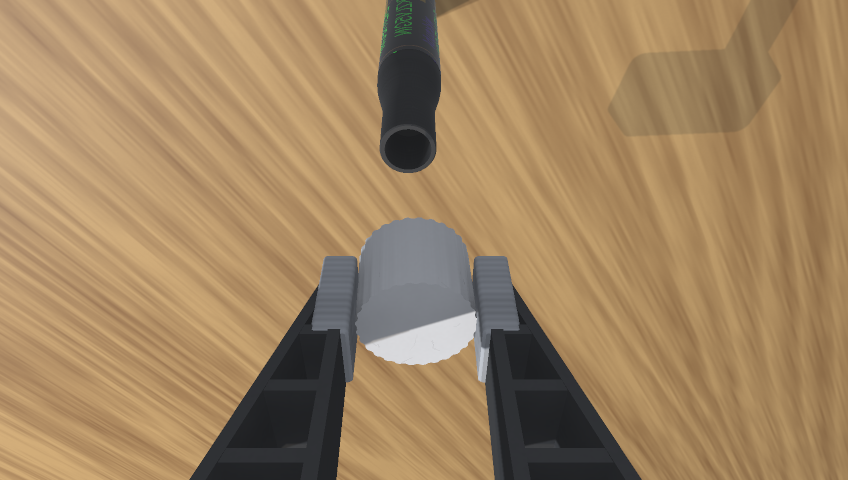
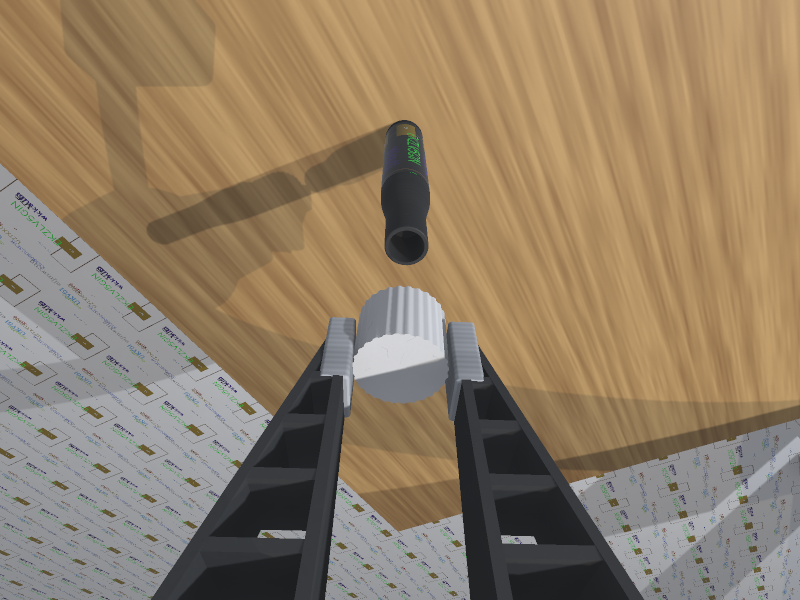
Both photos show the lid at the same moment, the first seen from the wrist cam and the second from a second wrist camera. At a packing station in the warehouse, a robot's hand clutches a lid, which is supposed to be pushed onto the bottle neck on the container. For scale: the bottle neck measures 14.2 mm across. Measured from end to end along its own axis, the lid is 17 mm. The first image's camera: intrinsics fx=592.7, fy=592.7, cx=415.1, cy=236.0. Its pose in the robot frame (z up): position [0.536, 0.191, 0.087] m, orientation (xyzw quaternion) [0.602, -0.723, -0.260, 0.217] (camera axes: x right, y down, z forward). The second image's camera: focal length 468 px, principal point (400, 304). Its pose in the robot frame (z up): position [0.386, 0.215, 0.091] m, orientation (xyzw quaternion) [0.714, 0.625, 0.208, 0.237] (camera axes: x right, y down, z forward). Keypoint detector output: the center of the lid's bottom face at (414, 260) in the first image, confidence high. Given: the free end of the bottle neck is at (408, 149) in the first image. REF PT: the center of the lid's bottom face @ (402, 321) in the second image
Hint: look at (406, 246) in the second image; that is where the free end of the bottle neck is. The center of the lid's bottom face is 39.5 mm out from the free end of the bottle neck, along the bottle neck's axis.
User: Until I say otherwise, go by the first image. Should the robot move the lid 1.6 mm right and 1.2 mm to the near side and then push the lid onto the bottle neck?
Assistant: Not yet. That move goes the wrong way. Shift the lid 1.6 mm left and 1.2 mm to the near side. Then guide it straight on.
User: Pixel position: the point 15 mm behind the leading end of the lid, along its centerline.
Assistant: (416, 316)
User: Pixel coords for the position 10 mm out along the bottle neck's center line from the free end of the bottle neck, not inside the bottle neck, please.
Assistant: (407, 172)
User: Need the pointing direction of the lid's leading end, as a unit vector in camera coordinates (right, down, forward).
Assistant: [-0.03, -0.64, 0.77]
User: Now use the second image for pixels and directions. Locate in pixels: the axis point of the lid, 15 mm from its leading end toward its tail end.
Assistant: (400, 362)
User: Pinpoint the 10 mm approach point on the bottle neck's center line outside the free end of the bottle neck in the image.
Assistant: (406, 263)
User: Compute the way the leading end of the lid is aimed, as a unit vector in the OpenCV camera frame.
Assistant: [0.03, -0.60, 0.80]
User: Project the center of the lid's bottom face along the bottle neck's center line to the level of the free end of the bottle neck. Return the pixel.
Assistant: (401, 243)
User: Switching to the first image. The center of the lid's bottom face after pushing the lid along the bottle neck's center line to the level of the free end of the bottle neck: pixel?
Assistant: (414, 154)
